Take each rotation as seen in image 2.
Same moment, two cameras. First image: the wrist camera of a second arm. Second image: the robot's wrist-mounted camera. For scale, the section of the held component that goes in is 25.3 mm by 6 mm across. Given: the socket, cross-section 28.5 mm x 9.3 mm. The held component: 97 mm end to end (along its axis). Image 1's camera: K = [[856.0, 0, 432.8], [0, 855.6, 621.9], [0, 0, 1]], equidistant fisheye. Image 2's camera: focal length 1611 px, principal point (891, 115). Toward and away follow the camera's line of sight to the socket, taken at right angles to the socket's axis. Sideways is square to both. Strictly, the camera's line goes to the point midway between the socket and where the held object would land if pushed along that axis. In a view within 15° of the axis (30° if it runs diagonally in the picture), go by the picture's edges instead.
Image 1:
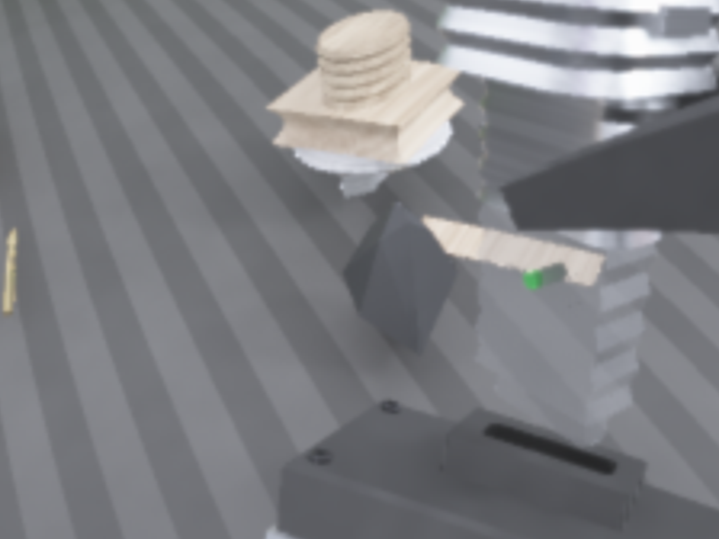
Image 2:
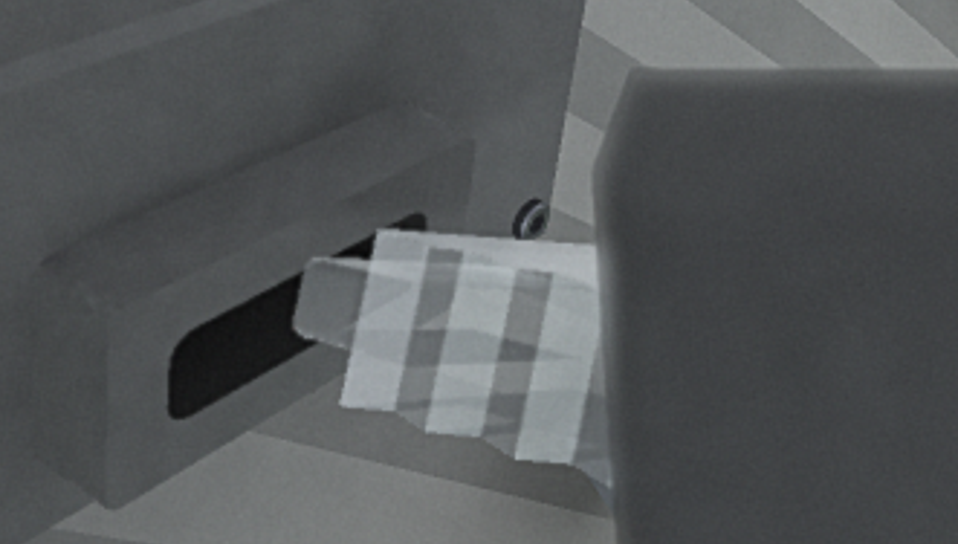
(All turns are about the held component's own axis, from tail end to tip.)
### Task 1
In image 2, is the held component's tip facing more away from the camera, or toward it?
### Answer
away

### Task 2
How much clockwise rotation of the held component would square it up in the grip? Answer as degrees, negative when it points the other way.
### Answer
-27.0
